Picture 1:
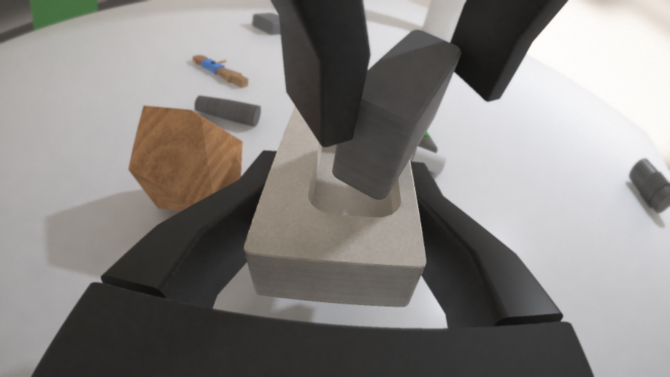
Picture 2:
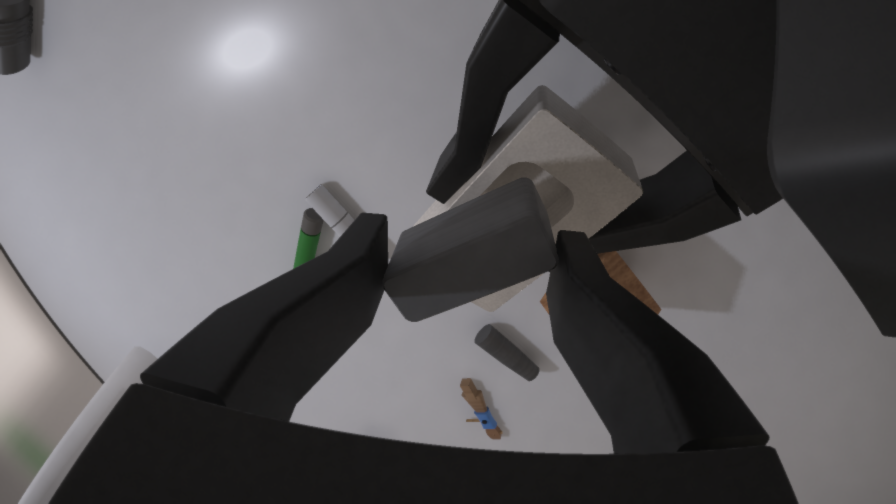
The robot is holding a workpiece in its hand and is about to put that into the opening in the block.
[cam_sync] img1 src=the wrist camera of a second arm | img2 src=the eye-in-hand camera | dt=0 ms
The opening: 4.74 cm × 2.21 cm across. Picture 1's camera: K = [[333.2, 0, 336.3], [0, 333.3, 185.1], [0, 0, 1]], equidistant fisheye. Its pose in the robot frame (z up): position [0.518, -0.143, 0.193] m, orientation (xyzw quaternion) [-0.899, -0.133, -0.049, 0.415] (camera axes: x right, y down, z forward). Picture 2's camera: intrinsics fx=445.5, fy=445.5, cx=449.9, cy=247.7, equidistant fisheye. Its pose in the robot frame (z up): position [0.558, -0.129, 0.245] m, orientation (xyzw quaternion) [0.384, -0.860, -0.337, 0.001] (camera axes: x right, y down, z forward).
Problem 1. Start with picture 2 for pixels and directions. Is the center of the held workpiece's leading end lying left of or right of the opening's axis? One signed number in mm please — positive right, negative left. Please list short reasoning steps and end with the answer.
Leading end at (472, 226), opening at (497, 229)
Gap along the axis ≈ 5.6 mm
Pushed straight in, it lands at (474, 213)
Its miss has a component of 25.1 px left
Scale that way ≈ 3.53 px/mm
Offset = 25.1 / 3.53 = 7.1 mm
Answer: -7.1
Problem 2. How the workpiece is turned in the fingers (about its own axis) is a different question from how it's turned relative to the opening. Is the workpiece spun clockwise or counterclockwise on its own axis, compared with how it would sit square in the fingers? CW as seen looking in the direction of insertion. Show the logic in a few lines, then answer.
Across its leading end, its midline runs from (412, 252) to (537, 197)
Square in the fingers, that would run from (402, 220) to (542, 232)
So it's rolled about 31° counterclockwise
Answer: Counterclockwise
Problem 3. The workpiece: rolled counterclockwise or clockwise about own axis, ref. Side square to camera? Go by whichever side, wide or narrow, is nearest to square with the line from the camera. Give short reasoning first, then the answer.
Across its leading end, its midline runs from (412, 252) to (537, 197)
Square to the camera, that would run from (402, 219) to (542, 233)
So it's rolled about 32° counterclockwise
Answer: Counterclockwise
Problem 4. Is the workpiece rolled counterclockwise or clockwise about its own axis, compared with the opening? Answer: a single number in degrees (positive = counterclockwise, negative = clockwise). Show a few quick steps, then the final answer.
Across its leading end, its midline runs from (412, 252) to (537, 197)
Matched to the opening, that would run from (432, 272) to (517, 173)
So it's rolled about 26° clockwise
Answer: -26
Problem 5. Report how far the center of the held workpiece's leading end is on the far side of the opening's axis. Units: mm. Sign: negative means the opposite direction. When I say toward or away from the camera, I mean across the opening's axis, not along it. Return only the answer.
-4.6
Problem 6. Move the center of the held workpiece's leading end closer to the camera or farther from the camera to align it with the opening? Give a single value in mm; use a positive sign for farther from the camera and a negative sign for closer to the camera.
+4.6
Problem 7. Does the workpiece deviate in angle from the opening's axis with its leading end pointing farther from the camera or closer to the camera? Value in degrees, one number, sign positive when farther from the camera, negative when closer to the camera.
+14
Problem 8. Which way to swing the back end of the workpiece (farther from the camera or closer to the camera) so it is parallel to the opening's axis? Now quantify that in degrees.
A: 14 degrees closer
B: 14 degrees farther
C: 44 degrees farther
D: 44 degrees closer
B
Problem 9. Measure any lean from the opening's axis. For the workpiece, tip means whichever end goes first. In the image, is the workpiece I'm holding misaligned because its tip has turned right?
No
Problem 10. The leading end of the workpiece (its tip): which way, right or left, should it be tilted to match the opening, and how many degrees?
Right, 2°
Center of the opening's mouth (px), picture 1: (356, 155)
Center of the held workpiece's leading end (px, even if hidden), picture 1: (389, 141)
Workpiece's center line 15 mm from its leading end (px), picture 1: (404, 97)
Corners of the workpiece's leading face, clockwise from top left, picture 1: (395, 97), (433, 115), (380, 201), (331, 175)
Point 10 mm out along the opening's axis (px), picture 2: (495, 253)
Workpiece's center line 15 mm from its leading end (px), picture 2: (469, 253)
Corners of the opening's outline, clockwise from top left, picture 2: (521, 152), (584, 199), (479, 288), (422, 255)
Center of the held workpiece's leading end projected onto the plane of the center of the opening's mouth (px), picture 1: (386, 158)
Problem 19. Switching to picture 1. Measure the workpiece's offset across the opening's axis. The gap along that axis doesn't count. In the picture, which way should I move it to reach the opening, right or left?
left
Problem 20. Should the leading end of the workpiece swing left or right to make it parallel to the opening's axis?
Right
